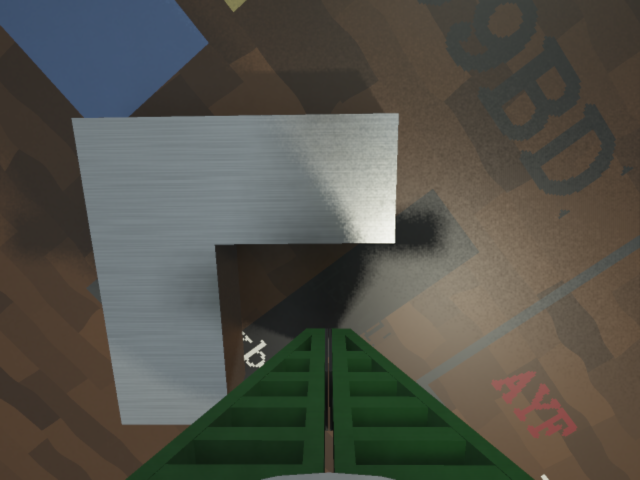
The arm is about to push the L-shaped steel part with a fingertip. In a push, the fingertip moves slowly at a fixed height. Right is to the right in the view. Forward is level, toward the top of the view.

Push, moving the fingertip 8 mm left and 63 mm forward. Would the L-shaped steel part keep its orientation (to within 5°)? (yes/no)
no

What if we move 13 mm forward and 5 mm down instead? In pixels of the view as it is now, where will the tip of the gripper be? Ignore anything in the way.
[328, 304]
